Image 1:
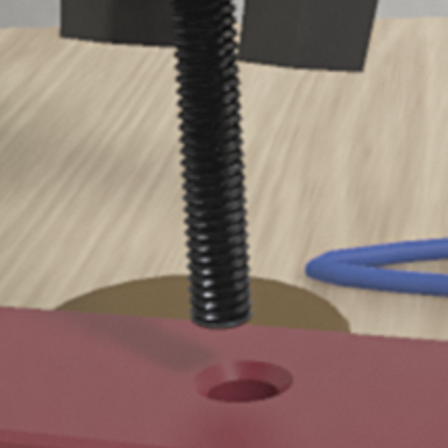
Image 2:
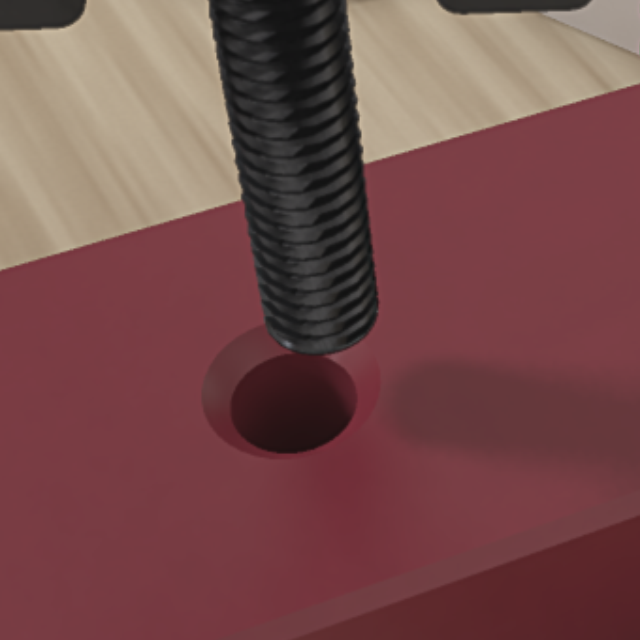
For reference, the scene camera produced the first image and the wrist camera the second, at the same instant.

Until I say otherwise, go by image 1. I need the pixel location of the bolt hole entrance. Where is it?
(242, 381)
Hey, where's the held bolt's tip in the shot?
(221, 318)
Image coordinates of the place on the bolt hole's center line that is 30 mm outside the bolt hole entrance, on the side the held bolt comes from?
(229, 151)
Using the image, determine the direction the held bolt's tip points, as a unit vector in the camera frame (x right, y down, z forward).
[0.08, 0.94, 0.32]
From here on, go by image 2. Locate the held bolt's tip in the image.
(322, 314)
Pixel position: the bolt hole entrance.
(291, 386)
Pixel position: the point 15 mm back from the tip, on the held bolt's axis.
(299, 154)
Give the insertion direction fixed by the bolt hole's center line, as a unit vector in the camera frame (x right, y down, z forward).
[0.02, 0.73, 0.69]
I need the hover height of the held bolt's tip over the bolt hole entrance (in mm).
7.8
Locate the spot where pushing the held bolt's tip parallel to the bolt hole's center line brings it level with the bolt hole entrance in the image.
(332, 386)
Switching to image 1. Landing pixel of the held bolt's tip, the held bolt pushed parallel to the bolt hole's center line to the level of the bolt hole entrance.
(224, 375)
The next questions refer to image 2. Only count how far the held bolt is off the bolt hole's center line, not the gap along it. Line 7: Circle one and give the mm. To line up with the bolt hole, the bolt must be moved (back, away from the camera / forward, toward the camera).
Back, away from the camera, 0.7 mm
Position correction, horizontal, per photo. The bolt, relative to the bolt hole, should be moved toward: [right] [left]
Left
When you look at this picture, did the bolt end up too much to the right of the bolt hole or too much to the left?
right
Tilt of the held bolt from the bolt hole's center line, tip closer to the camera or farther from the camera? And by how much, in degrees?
0°
